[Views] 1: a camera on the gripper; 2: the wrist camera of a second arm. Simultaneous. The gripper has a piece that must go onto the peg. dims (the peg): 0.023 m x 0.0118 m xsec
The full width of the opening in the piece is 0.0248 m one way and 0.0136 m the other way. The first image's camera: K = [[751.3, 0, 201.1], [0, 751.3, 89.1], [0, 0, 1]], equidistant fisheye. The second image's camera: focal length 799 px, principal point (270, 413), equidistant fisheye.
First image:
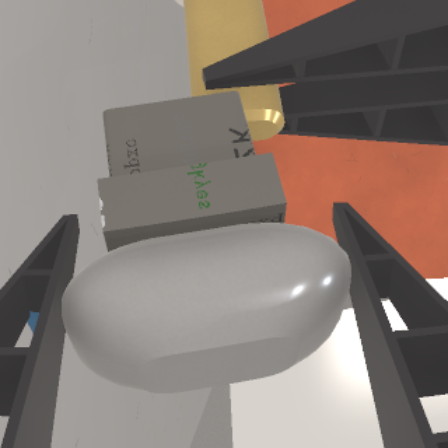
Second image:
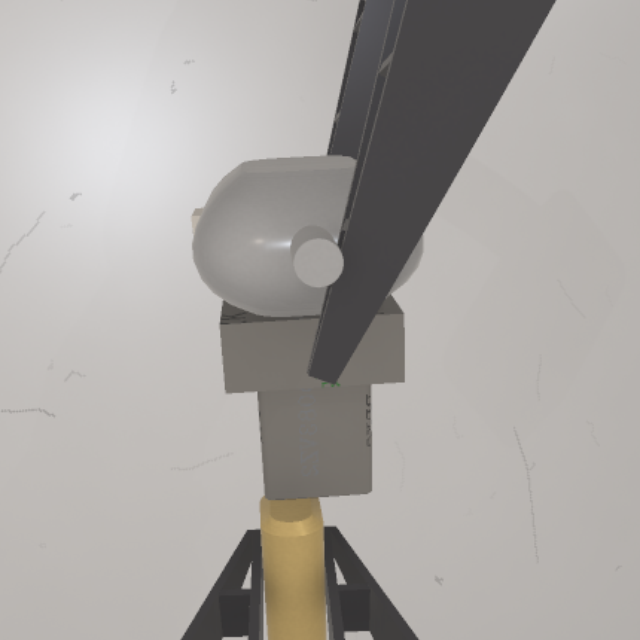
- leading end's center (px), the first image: (173, 127)
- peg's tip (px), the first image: (240, 132)
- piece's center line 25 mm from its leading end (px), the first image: (189, 214)
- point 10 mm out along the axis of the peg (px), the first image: (244, 164)
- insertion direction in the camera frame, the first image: [-0.07, -0.73, 0.68]
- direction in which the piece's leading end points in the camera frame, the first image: [-0.17, -0.73, 0.66]
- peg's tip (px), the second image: (290, 501)
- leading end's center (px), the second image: (313, 461)
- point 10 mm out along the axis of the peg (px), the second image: (287, 452)
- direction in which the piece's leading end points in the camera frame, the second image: [0.06, 0.92, 0.38]
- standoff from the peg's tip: 1.8 mm
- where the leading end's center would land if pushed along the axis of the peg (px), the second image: (313, 469)
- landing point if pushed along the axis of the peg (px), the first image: (172, 122)

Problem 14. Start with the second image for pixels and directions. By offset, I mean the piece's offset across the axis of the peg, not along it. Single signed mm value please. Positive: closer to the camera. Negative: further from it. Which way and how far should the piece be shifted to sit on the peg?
16.6

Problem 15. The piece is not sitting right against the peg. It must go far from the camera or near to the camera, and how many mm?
Near to the camera, by 16.6 mm.

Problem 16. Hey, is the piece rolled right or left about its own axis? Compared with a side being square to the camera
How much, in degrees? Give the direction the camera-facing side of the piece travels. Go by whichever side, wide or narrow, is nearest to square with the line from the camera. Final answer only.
3.0° right

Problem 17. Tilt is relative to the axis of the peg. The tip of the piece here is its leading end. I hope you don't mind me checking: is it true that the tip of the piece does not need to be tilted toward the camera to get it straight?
No

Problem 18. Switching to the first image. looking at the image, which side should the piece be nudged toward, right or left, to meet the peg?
right
